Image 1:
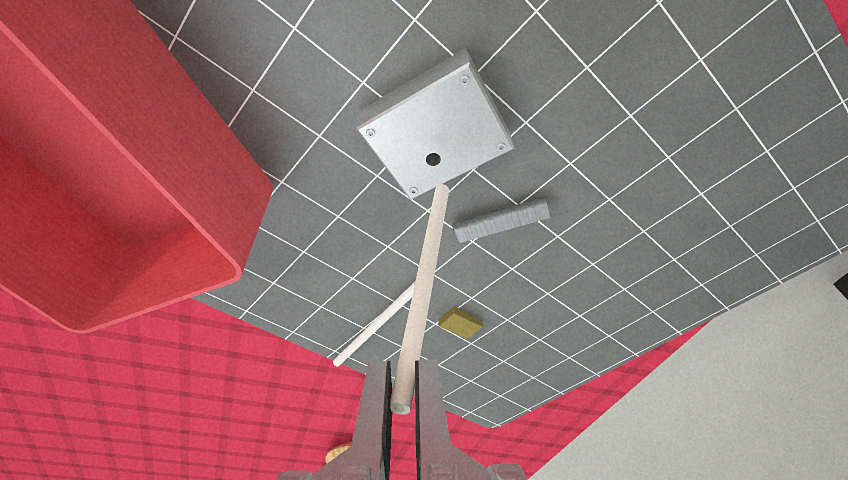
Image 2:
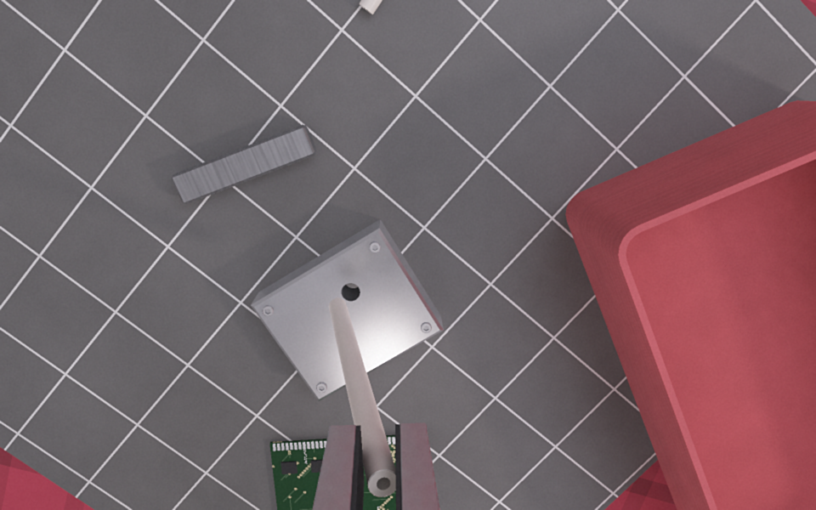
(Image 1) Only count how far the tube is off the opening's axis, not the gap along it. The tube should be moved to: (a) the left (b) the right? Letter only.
a
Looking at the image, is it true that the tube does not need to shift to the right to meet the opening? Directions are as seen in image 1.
Yes
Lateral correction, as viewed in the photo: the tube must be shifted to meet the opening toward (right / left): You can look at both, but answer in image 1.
Left
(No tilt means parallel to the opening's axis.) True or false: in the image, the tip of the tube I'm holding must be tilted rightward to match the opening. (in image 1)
False
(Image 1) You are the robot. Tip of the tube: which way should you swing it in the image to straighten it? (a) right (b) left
b
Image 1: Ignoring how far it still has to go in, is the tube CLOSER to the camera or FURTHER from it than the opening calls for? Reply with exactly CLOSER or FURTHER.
FURTHER
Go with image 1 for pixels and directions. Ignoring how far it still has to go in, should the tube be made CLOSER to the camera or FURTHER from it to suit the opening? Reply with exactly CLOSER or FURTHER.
CLOSER
